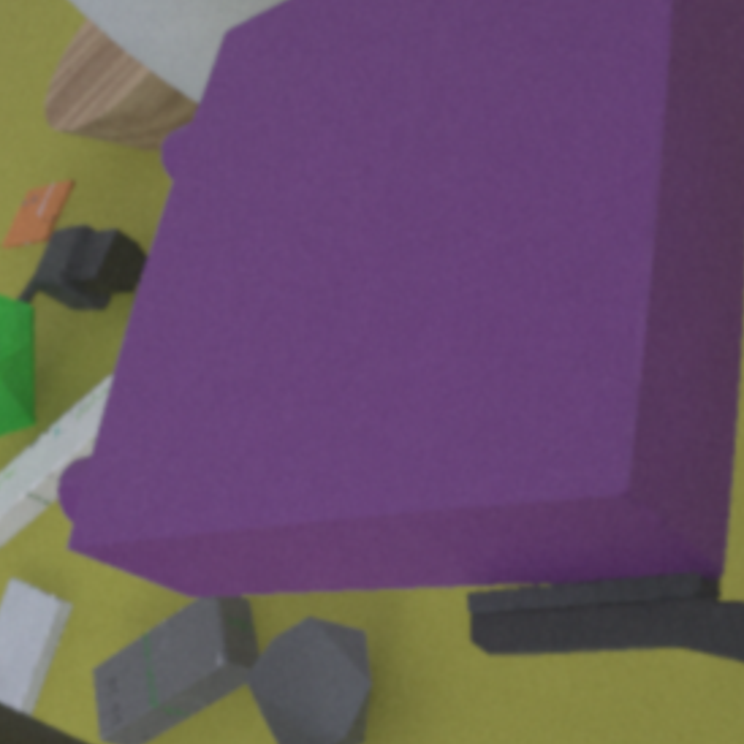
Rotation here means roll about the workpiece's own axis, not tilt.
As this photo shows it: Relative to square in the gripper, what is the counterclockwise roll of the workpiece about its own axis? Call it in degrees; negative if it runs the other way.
-14

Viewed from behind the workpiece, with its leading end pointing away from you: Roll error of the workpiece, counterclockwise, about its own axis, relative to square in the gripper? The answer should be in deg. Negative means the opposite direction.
-14
